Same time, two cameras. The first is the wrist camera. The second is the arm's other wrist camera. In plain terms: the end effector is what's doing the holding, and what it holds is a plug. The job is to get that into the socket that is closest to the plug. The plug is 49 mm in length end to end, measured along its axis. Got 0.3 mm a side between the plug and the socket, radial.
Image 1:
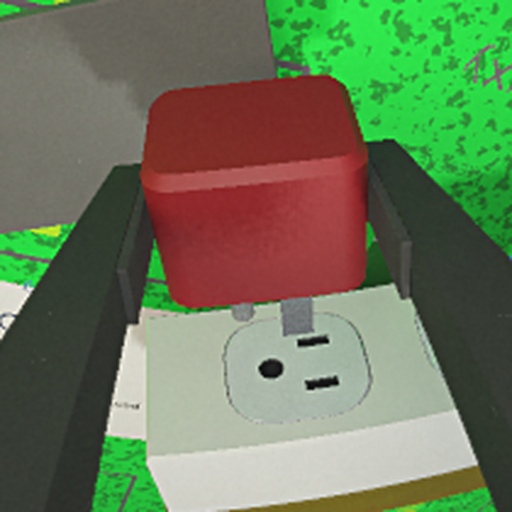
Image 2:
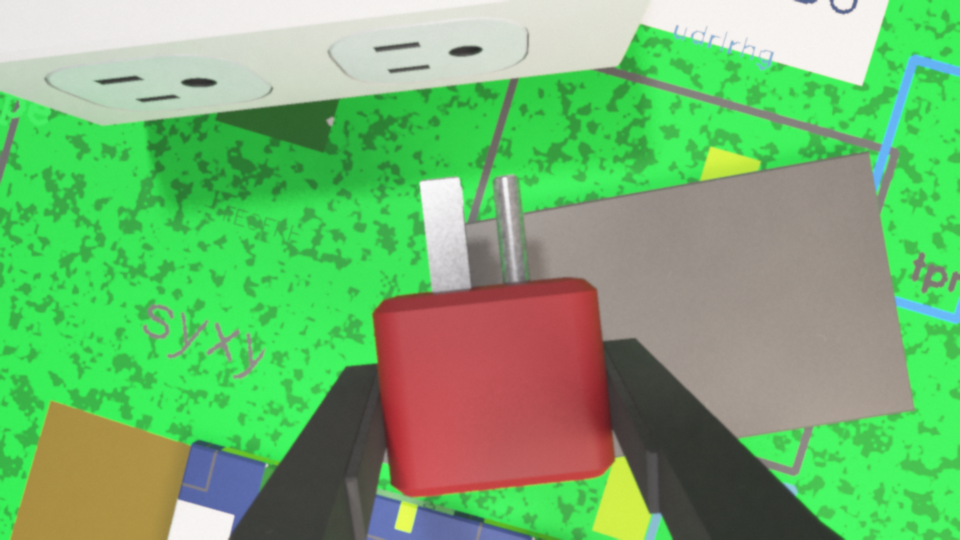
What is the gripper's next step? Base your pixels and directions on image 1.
Turn the plug 3° counterclockwise, as seen from its rear end. Shift the plug 4.6 mm right and 1.5 mm away from the camera. Then push it straight in.
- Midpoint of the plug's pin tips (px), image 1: (271, 312)
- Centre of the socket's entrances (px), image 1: (296, 365)
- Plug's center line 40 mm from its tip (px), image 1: (254, 165)
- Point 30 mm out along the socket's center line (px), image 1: (290, 282)
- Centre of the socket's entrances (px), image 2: (432, 55)
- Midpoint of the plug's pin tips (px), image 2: (471, 180)
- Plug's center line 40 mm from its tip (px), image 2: (496, 410)
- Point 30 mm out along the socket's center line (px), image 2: (449, 226)
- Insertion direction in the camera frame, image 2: [-0.10, -1.00, 0.00]
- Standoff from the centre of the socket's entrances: 22.6 mm
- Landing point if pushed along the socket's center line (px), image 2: (458, 50)
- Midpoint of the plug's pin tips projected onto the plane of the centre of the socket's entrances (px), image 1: (277, 371)
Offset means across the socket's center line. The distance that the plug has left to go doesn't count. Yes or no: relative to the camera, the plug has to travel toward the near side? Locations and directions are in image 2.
No
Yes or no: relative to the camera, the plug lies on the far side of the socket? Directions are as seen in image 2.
No
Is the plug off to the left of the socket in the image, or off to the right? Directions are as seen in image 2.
It's off to the right.
